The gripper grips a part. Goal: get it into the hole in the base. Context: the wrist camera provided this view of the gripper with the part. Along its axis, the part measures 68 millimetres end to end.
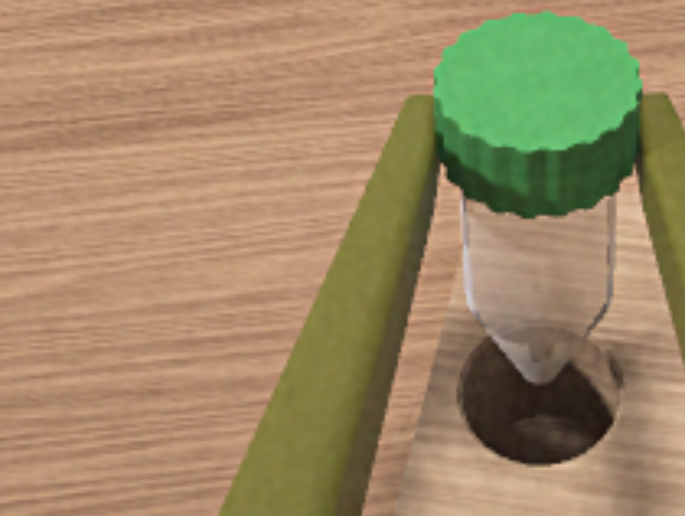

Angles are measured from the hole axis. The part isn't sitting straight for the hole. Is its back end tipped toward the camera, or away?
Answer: Away
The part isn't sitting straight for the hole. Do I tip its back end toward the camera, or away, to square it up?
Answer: Toward
